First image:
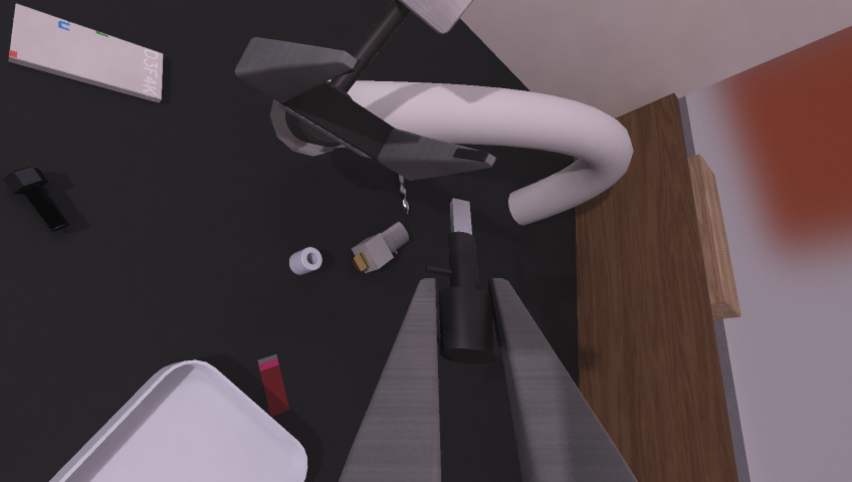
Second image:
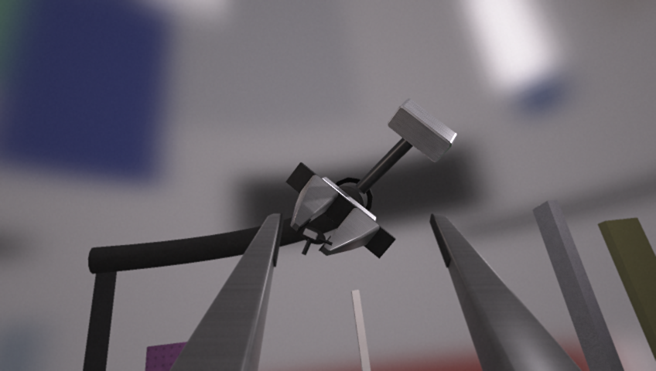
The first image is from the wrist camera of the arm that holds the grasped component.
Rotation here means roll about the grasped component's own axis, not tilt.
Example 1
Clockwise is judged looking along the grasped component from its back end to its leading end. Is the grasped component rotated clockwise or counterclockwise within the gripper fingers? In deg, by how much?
16° clockwise
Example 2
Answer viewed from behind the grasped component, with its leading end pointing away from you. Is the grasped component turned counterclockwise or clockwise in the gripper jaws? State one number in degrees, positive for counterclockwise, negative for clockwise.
-16
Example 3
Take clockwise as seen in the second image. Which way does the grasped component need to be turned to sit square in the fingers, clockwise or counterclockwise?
clockwise
